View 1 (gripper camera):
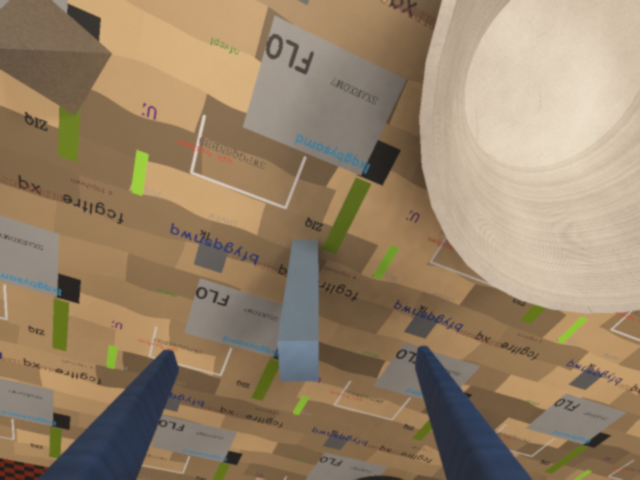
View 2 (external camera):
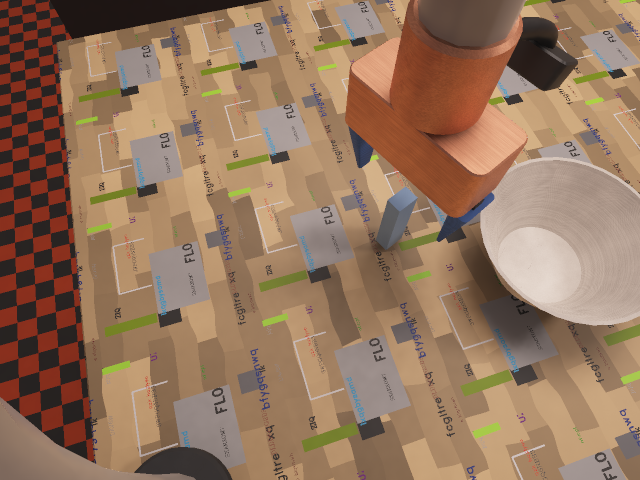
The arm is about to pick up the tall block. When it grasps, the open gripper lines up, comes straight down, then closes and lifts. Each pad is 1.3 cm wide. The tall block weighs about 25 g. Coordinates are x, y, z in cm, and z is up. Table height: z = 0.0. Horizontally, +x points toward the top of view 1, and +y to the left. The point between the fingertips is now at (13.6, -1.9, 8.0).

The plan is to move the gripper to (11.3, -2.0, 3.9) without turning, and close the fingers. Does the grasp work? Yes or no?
No

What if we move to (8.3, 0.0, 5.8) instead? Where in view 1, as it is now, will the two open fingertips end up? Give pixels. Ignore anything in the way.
(176, 396) and (354, 394)

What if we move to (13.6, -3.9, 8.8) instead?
(220, 379) and (475, 375)

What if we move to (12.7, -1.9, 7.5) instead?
(185, 365) and (409, 362)

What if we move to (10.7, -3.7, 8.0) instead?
(231, 406) and (447, 403)
